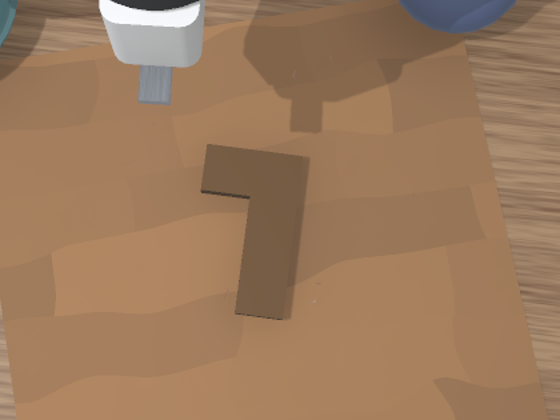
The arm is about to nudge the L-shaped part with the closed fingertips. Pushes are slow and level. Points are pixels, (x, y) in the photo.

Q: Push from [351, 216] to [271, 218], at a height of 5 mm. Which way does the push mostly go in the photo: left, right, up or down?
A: left

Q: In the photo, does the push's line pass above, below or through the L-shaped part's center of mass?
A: Through it

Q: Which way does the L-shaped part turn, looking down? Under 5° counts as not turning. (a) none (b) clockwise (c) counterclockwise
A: a
